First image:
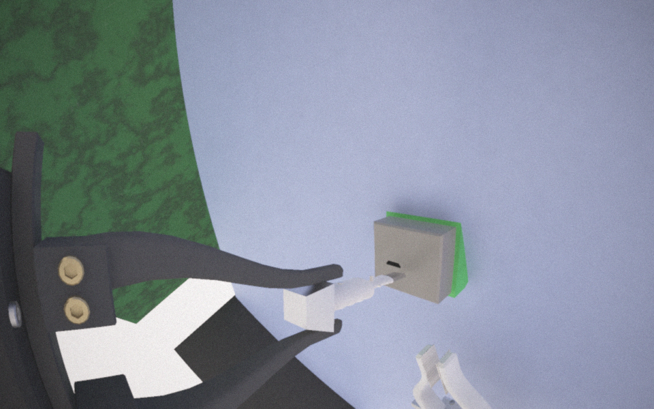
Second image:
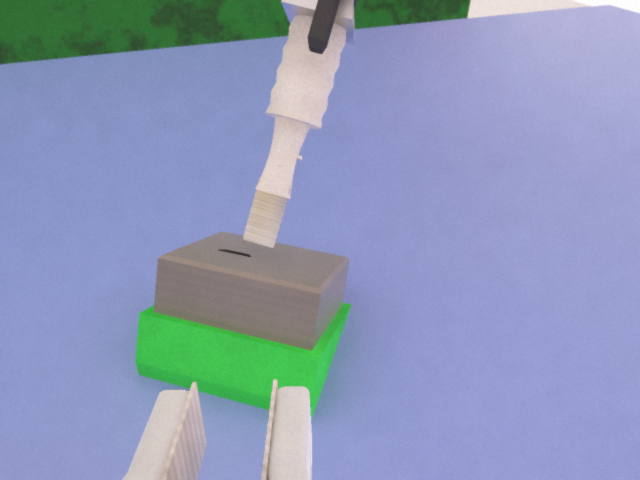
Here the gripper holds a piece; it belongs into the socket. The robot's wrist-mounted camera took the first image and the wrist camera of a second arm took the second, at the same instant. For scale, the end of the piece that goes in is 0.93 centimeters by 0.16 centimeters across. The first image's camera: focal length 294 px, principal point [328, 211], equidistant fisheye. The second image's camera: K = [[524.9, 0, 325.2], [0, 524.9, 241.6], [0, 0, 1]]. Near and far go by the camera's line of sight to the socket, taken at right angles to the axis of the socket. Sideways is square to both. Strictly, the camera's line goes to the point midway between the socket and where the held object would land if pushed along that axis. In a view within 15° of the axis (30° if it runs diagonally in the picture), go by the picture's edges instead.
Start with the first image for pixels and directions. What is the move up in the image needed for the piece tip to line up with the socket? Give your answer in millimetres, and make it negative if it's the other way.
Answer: 7

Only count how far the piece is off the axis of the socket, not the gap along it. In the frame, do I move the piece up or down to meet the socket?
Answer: up

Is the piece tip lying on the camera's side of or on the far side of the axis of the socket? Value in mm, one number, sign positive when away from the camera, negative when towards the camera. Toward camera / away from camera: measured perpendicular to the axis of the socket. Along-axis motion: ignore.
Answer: -4

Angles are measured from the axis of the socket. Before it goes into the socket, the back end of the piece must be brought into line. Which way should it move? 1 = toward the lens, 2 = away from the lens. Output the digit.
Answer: 2

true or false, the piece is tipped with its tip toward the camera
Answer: false

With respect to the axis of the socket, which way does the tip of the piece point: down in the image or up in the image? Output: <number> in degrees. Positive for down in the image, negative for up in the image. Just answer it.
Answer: 5.8

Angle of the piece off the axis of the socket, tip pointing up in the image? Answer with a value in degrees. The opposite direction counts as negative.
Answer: -5.8
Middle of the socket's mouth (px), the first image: [393, 264]
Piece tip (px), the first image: [399, 274]
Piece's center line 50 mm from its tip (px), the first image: [338, 295]
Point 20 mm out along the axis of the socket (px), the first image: [370, 276]
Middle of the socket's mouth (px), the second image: [235, 252]
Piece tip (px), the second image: [258, 243]
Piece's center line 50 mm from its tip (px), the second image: [307, 70]
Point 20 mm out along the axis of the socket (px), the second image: [243, 184]
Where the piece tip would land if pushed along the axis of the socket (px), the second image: [256, 259]
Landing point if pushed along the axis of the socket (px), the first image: [404, 271]
